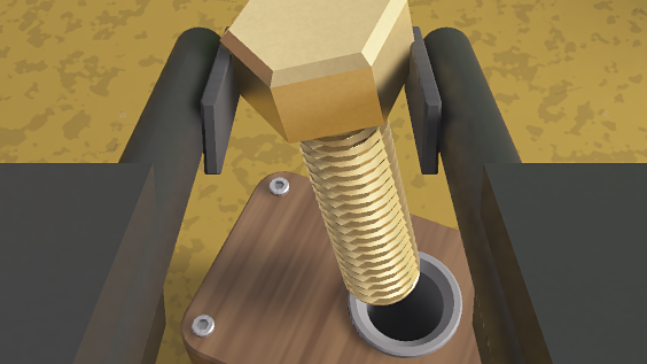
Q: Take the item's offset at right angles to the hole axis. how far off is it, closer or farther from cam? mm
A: farther, 1.8 mm
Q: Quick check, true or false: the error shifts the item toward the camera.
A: False
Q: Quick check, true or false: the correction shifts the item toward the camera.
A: True
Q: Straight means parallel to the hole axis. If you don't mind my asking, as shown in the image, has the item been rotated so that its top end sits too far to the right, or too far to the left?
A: Its top end sits 9° too far to the left.
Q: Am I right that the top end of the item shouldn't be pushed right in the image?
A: No
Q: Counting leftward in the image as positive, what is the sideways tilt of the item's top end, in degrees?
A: 9°
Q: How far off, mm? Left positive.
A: 4.8 mm
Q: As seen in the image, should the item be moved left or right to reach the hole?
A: Right
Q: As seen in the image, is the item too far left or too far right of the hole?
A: Too far left
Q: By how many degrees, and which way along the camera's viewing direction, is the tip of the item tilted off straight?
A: 5° toward the camera
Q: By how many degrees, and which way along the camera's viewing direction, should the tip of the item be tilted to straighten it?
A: 5° away from the camera
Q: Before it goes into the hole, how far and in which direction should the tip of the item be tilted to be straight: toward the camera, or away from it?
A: 5° away from the camera
